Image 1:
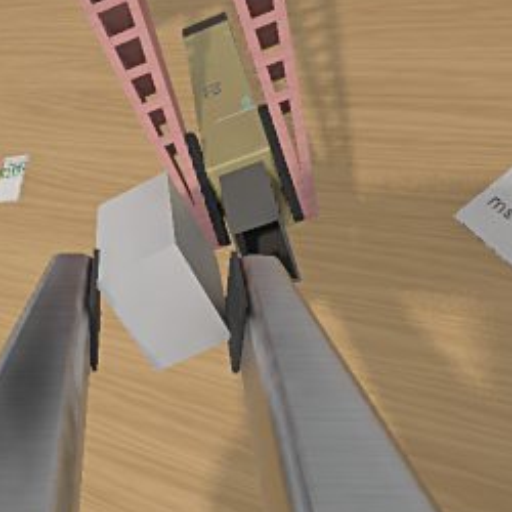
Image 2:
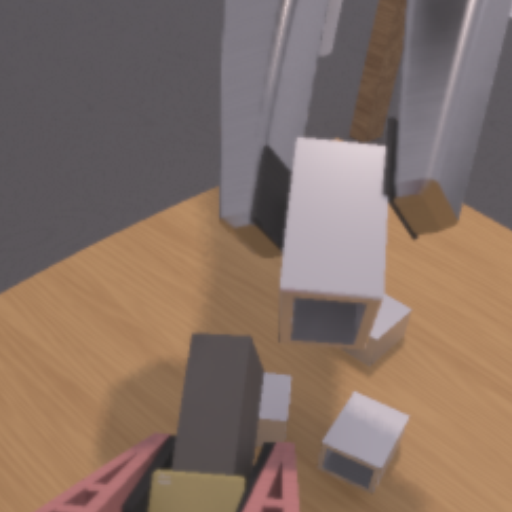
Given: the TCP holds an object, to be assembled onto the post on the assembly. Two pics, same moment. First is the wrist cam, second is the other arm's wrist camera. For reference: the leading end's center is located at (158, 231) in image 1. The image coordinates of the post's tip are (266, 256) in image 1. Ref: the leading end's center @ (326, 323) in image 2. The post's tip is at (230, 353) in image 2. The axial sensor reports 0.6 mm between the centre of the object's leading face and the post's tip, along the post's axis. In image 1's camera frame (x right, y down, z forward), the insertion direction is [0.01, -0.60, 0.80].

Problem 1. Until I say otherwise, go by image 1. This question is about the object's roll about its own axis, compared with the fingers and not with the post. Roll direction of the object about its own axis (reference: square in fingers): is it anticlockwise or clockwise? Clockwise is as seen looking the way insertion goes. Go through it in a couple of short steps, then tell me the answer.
Across its leading end, its midline runs from (125, 247) to (192, 214)
Square in the fingers, that would run from (120, 231) to (196, 231)
So it's rolled about 30° anticlockwise
=> Anticlockwise

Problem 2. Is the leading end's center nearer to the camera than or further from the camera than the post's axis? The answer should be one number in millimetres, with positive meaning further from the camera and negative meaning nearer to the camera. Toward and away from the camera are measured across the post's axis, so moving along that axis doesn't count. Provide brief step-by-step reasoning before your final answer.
Image 1: leading end at (158, 231), post at (266, 256)
Image 2: leading end at (326, 323), post at (230, 353)
Let g be the gap along the axis, d the offset away from image 1's camera, and s the offset to the right in image 1
s ≈ -20.9 mm
In image 1 it looks -10.4 mm out along the axis: 0.56 g + 0.82 d + 0.1 s = -10.4
In image 2 it looks 6.9 mm out along the axis: 0.94 g - 0.32 d - 0.14 s = 6.9
Solving: g = 0.6 mm, d = -10.6 mm
=> -10.6

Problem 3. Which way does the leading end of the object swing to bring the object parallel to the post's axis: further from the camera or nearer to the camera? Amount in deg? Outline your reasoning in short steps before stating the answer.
If it were straight, the object would be seen about 31° from end-on
It's seen about 29° from end-on
Its rear end leans 31 - 29 = 2° nearer to the camera, so its leading end points further from the camera
=> Nearer, 2 degrees

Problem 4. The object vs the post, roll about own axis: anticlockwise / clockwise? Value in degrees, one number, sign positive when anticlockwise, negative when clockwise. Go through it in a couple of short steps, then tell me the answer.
Across its leading end, its midline runs from (125, 247) to (192, 214)
Matched to the post, that would run from (123, 244) to (194, 218)
So it's rolled about 7° anticlockwise
=> 7
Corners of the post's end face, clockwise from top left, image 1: (229, 231), (279, 214), (301, 280), (254, 295)
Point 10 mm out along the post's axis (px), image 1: (273, 284)
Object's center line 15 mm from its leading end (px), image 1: (162, 271)
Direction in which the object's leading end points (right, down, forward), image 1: [0.00, -0.57, 0.82]
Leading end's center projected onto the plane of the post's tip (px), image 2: (325, 326)
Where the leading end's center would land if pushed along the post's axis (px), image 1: (158, 230)
